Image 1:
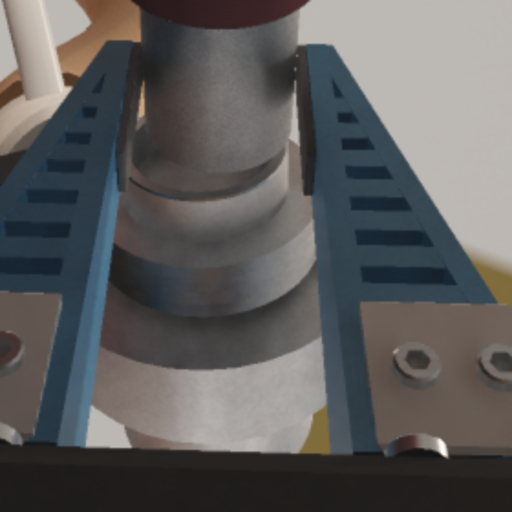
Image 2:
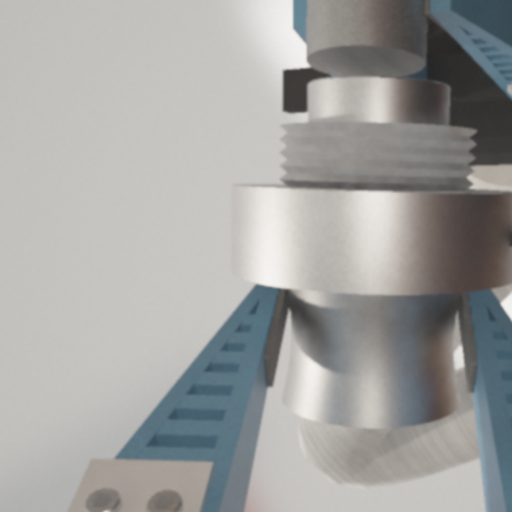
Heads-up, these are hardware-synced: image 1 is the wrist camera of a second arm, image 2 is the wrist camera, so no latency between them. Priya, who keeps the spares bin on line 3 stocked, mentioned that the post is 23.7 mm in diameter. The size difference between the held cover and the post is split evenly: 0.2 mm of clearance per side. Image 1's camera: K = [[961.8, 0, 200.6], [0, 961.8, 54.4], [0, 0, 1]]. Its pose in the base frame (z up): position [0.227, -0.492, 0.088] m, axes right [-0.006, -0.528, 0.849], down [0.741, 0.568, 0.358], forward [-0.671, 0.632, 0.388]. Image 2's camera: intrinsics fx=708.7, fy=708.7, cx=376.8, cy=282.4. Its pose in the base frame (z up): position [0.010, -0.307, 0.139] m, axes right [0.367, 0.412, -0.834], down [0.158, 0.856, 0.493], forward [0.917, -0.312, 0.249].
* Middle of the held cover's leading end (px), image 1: (202, 144)
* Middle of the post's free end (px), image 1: (218, 121)
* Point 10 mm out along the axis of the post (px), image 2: (364, 114)
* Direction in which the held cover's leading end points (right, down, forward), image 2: [0.03, -0.99, -0.15]
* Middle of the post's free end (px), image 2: (365, 63)
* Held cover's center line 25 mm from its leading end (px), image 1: (208, 258)
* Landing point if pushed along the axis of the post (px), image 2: (379, 63)
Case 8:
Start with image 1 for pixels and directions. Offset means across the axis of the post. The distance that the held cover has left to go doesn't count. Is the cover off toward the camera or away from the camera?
toward the camera
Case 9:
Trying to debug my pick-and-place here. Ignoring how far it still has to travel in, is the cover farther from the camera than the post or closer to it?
Closer
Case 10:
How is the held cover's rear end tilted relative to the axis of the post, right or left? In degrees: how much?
3 degrees right
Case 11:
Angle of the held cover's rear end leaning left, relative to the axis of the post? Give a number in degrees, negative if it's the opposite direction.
-3
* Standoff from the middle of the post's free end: 4.3 mm
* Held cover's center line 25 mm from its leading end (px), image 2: (375, 212)
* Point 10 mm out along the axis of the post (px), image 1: (218, 166)
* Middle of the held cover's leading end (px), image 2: (379, 85)
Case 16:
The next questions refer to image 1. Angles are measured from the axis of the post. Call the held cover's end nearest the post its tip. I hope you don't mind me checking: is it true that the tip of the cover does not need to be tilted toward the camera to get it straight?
No
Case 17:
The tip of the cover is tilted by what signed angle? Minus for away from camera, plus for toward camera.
-6°
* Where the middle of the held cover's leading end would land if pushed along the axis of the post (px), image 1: (202, 125)
